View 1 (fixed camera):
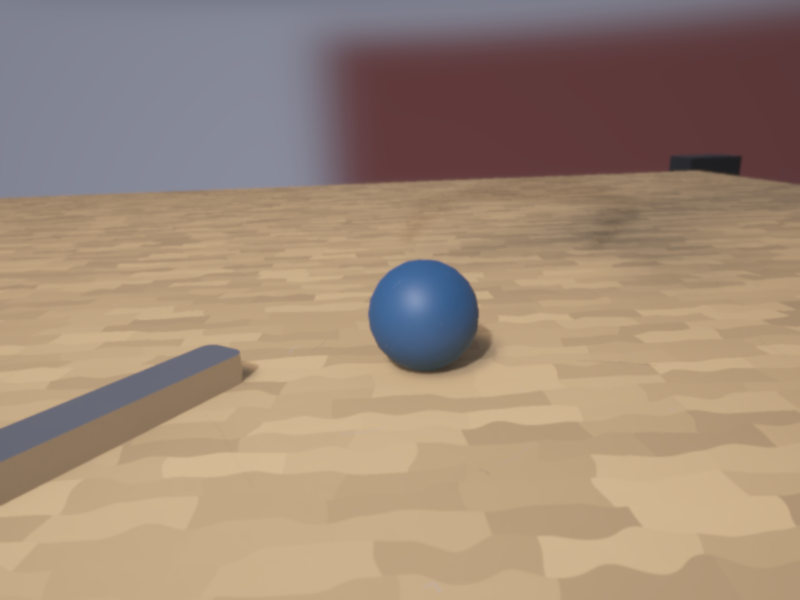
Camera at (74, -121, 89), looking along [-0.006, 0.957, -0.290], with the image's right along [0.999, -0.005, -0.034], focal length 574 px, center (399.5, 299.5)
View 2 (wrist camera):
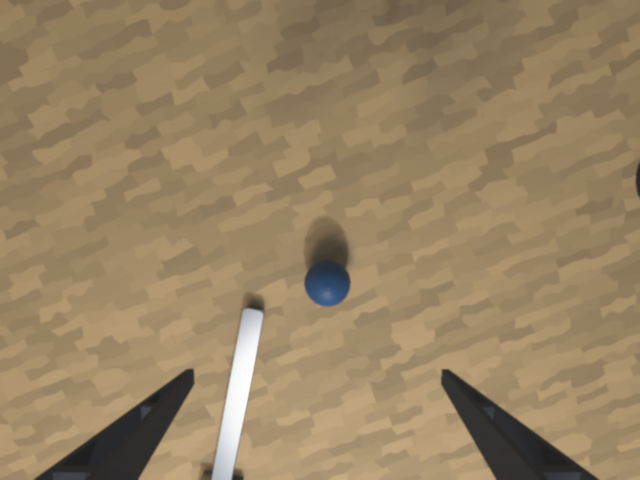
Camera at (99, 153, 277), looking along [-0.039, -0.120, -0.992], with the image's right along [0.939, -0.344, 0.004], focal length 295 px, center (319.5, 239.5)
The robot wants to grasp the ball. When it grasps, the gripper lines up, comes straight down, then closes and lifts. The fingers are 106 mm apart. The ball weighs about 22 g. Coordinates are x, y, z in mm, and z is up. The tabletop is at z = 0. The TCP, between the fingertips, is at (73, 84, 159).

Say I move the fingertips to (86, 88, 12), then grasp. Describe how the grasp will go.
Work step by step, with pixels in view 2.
Open fingertips: (272, 274) and (387, 274)
Their height above the table: 12 mm
Way in: clear.
The fingers overlap it by 29 mm from their tips.
Width at the pads: 40 mm
Once gripped, the pads press on it about 10° from head-on.
Weight: about 22 g
Center of mass: (327, 282), 6 mm horizontally from the middle of where it's gripped
The pads can hold that.
Answer: It's held firmly, and lifts cleanly.

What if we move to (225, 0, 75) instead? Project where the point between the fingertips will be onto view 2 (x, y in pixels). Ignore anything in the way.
(554, 341)

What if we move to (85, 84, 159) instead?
(344, 367)

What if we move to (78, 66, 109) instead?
(335, 351)

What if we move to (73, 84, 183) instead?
(317, 415)

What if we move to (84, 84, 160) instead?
(343, 368)

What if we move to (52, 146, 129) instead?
(237, 248)

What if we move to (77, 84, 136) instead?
(325, 347)

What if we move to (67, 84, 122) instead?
(307, 340)
